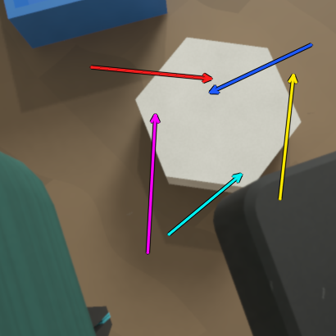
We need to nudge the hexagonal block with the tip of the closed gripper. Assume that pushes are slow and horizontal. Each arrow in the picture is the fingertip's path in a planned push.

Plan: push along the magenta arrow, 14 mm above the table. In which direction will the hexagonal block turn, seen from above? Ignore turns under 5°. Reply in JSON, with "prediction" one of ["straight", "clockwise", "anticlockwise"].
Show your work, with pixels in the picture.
The push goes from (147, 252) to (155, 115).
In the picture, it goes mostly up.
The center of mass is at (216, 118).
The push's line passes left of the center of mass.
Pushing up, left of the center of mass, turns it clockwise.
Answer: {"prediction": "clockwise"}
